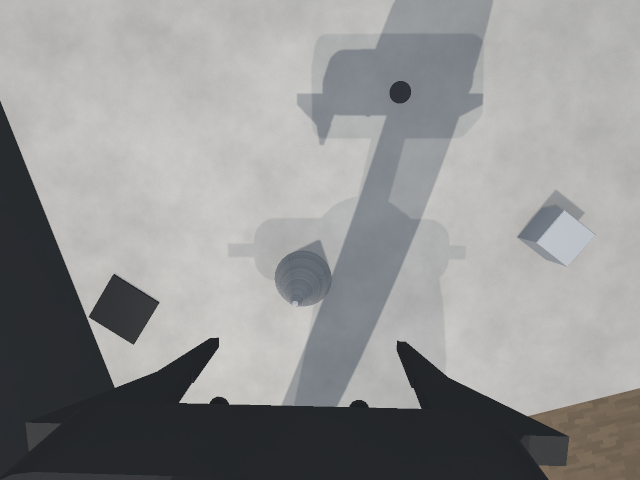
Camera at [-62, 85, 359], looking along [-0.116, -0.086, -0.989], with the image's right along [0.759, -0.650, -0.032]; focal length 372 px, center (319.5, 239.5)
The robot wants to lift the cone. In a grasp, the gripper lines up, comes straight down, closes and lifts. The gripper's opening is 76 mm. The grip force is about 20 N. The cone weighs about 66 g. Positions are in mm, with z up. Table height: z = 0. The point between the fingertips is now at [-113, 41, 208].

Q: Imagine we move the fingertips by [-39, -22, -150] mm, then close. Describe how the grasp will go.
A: The fingers miss it, and close on air.

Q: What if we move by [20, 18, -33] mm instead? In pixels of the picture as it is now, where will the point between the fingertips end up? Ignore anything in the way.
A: [317, 266]

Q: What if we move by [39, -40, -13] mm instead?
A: [430, 344]

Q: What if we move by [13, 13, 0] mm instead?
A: [310, 302]

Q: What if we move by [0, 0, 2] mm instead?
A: [306, 346]

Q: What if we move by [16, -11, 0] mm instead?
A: [352, 340]

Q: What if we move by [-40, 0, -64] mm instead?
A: [265, 339]

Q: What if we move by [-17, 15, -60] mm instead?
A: [275, 298]

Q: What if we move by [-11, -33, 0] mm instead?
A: [338, 413]
